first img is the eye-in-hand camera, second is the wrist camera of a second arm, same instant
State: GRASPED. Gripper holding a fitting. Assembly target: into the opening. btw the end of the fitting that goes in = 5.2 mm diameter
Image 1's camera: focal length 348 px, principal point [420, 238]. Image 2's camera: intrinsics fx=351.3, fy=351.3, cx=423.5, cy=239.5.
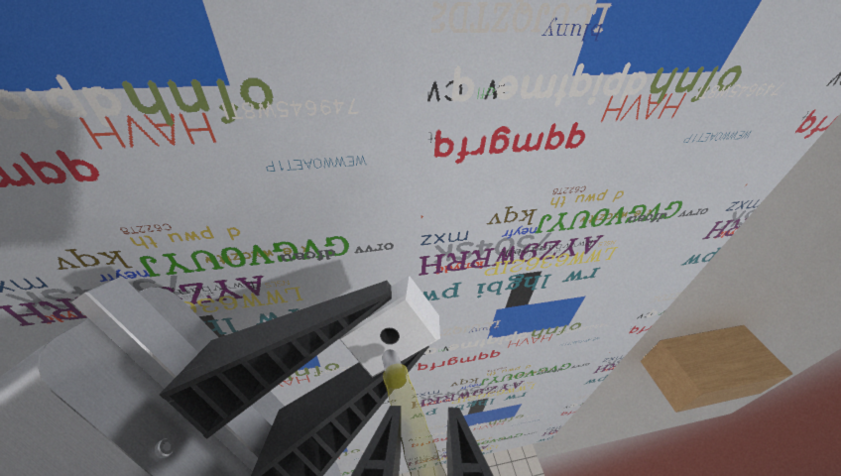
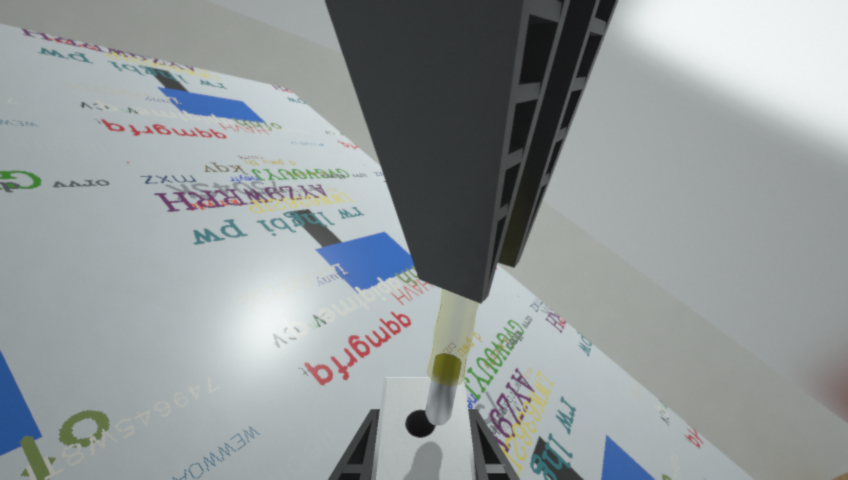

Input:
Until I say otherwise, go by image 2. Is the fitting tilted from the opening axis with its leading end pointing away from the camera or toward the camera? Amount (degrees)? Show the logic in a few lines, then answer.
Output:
Leading end at [437, 418]
20 mm back along its center line: [454, 326]
If it were straight, that would be at [439, 341]
The difference has a component of 19.5 px away from the camera
At about 3.83 px/mm, that's 19.5 / 3.83 = 5.1 mm
Its tail end leans asin(5.1 / 20) = 15° that way, so its leading end points toward the camera
Answer: Toward, 15°
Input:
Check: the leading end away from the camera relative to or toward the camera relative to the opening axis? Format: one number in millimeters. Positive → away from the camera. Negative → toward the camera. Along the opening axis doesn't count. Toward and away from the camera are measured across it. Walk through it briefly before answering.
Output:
Image 2: leading end at [437, 418], opening at [420, 423]
Image 1: leading end at [389, 354], opening at [389, 336]
Let g be the gap along the axis, d the offset away from image 2's camera, and s the offset to the right in image 2
s ≈ 3.4 mm
In image 2 it looks 0.8 mm out along the axis: 0.58 g + 0.81 d - 0.03 s = 0.8
In image 1 it looks 5.6 mm out along the axis: 0.56 g - 0.58 d + 0.6 s = 5.6
Solving: g = 4.3 mm, d = -2.0 mm
Answer: -2.0
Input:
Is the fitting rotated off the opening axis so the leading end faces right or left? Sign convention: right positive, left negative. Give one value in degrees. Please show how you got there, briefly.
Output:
Leading end at [437, 418]
20 mm back along its center line: [454, 326]
If it were straight, that would be at [439, 341]
The difference has a component of 17.0 px right
At about 5.57 px/mm, that's 17.0 / 5.57 = 3.1 mm
Its tail end leans asin(3.1 / 20) = 9° that way, so its leading end points left
Answer: -9
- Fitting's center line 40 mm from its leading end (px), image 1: [424, 465]
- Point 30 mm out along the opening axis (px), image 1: [376, 406]
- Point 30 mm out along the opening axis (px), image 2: [419, 307]
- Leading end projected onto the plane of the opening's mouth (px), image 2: [436, 432]
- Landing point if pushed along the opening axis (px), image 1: [390, 346]
